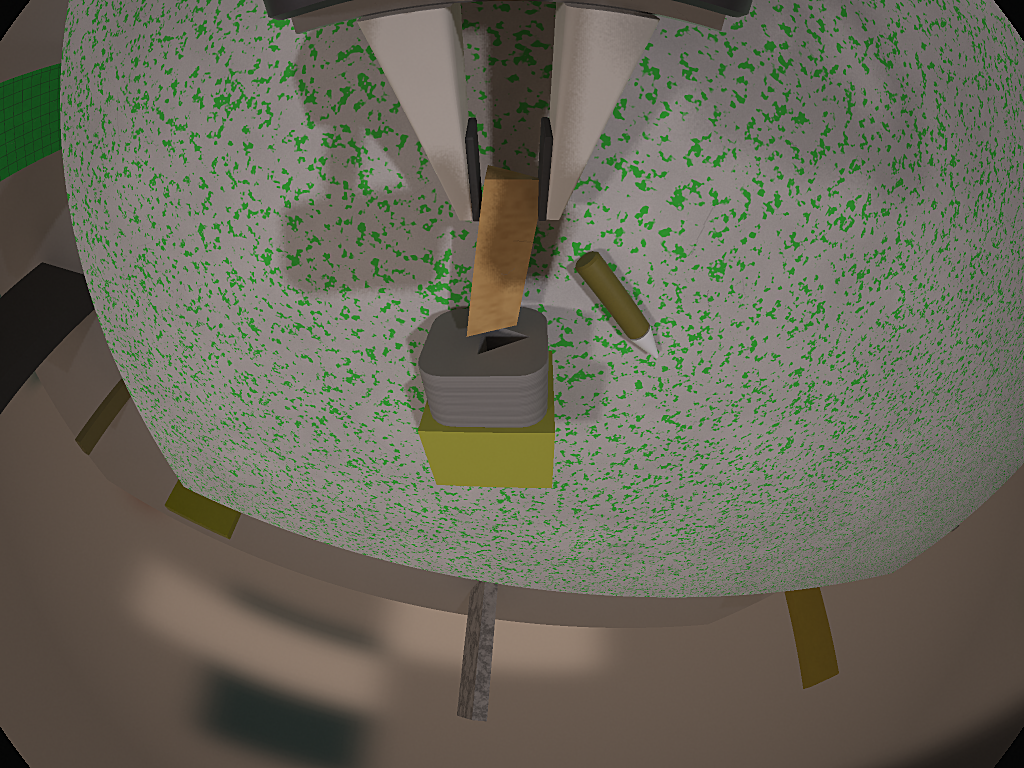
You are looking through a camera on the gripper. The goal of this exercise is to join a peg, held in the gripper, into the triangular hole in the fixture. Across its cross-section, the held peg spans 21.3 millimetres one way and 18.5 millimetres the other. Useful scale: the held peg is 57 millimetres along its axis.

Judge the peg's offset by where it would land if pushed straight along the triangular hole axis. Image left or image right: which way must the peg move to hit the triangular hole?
Image right
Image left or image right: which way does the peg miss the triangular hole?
Image left
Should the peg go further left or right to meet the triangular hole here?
right
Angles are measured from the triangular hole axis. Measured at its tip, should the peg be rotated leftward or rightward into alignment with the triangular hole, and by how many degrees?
Rightward, 11°
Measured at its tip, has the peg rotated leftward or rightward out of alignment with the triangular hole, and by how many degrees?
Leftward, 11°
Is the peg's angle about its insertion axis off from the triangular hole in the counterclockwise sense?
Yes.
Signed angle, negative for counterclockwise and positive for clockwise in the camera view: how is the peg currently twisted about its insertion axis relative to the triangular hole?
-4°
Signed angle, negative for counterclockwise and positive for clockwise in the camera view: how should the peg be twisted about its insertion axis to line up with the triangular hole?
4°
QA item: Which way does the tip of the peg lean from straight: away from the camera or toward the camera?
The tip leans 4° away from the camera.
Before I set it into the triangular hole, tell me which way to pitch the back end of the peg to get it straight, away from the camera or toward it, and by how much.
Away from the camera by 4°
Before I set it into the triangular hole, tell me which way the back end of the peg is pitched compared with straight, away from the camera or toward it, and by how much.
Toward the camera by 4°
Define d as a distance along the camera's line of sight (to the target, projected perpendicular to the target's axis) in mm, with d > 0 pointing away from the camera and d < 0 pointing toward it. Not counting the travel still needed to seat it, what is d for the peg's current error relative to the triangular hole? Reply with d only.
4.4
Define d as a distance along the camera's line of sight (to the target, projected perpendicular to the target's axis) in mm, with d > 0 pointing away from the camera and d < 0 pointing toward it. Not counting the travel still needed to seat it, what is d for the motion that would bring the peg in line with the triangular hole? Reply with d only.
-4.4
